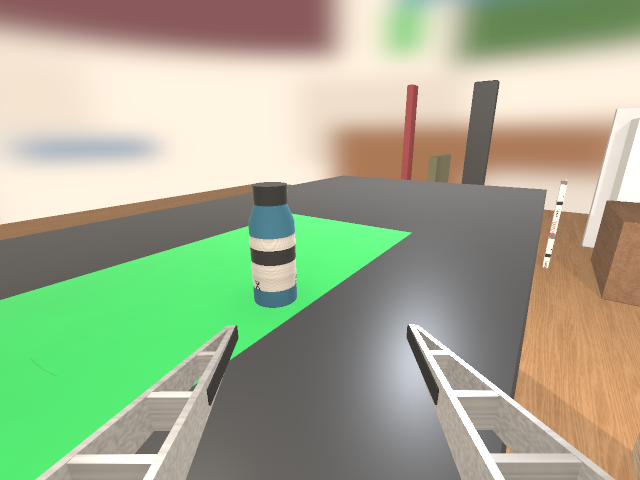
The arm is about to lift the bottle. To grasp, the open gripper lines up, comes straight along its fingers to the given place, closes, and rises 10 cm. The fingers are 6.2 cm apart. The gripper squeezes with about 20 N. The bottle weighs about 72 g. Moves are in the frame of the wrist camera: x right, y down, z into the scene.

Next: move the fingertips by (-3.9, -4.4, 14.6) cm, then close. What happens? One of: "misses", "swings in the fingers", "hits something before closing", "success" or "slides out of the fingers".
success

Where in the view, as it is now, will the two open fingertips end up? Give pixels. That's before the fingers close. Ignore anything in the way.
(235, 228) and (310, 227)

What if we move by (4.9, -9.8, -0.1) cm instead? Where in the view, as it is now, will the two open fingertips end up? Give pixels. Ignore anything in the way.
(372, 62) and (543, 60)

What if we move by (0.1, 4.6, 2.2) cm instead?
(252, 422) and (394, 421)

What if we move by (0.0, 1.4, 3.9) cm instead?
(258, 336) and (385, 336)

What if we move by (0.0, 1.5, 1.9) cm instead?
(249, 355) and (394, 354)

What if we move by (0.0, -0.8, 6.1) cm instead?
(266, 286) and (376, 286)

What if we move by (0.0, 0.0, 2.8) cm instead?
(253, 314) and (390, 313)

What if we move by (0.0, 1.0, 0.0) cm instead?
(238, 359) and (406, 358)

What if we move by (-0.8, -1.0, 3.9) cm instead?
(241, 287) and (367, 286)
